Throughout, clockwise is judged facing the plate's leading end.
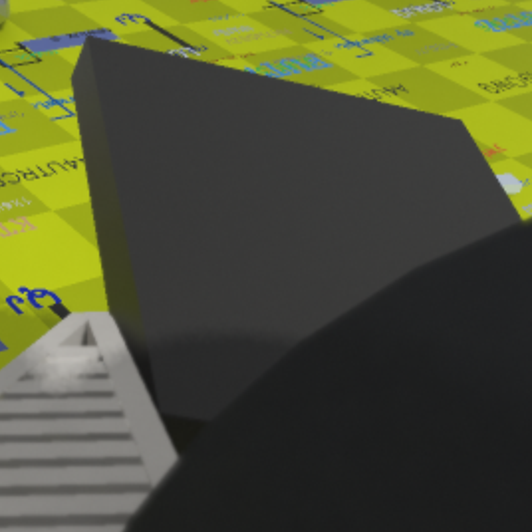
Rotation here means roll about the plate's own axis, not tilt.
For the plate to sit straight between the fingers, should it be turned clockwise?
yes
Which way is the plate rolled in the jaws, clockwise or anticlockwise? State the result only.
anticlockwise
